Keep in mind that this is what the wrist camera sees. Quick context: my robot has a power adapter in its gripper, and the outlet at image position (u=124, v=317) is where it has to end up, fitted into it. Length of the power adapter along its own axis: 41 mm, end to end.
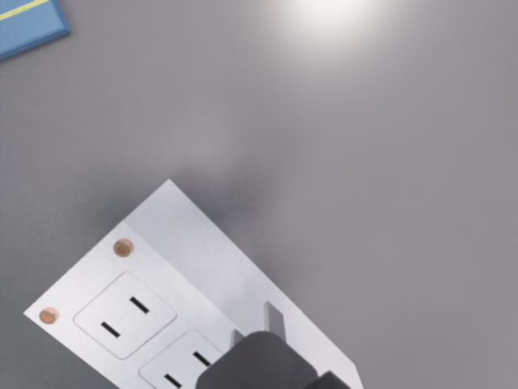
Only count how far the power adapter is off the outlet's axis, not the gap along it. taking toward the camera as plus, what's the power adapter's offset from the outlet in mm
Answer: +13.6 mm

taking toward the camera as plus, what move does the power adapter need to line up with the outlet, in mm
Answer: -13.6 mm

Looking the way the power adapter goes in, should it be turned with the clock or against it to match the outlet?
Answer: With it

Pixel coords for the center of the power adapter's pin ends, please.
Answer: (257, 321)

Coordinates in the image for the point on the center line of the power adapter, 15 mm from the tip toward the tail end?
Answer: (257, 363)

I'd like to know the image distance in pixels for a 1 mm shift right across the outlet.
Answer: 3.5

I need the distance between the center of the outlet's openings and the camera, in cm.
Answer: 10.9 cm

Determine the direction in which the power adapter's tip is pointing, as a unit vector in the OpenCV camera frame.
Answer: [0.00, -0.28, 0.96]

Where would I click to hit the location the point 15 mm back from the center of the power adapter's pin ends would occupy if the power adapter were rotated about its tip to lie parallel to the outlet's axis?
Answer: (257, 363)

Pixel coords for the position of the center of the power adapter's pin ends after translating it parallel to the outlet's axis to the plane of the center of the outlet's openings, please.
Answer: (257, 312)
